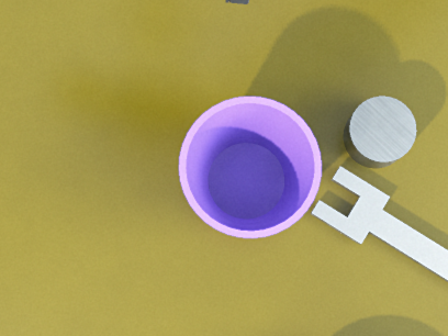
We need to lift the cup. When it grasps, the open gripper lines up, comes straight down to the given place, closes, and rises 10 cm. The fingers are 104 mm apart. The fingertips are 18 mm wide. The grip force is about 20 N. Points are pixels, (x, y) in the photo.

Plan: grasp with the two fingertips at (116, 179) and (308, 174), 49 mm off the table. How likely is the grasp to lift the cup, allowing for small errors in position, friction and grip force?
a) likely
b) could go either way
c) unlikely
c
